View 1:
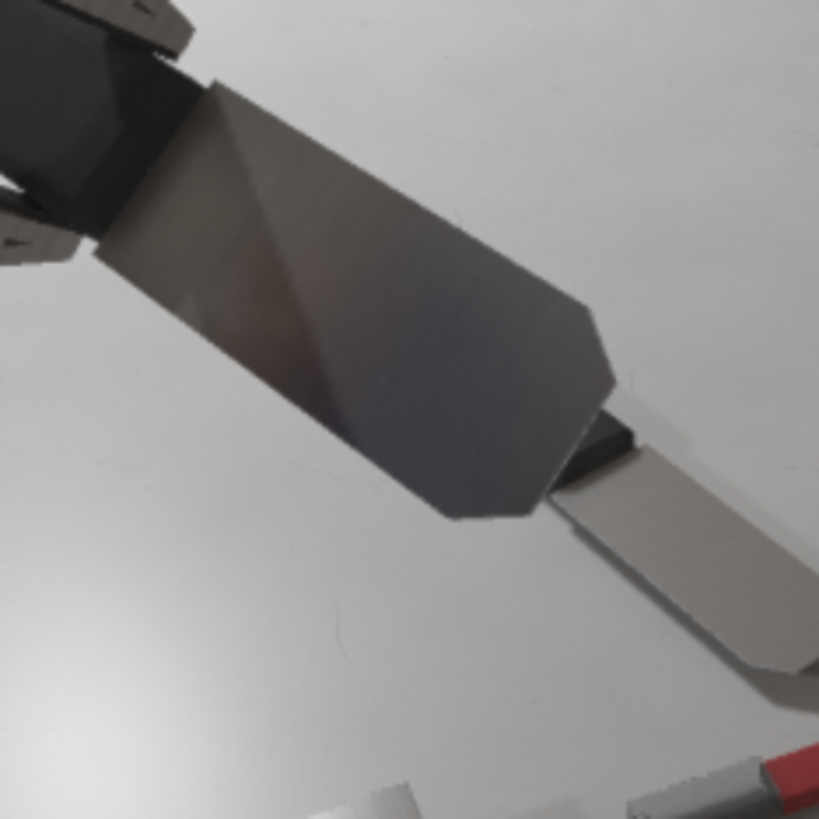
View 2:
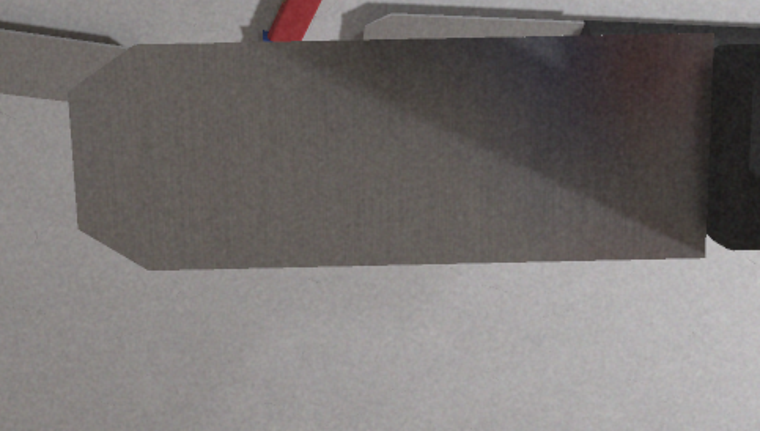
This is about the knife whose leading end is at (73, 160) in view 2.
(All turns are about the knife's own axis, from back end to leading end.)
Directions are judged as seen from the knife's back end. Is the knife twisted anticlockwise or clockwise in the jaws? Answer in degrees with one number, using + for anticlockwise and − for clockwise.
8
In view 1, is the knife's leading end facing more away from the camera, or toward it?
toward
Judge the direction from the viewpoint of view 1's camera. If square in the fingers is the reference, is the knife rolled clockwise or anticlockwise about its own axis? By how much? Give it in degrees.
clockwise, 8 degrees
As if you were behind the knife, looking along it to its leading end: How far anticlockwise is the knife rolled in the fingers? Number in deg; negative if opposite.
8
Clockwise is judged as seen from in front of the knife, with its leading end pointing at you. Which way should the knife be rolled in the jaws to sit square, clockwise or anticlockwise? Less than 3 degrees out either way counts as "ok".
anticlockwise
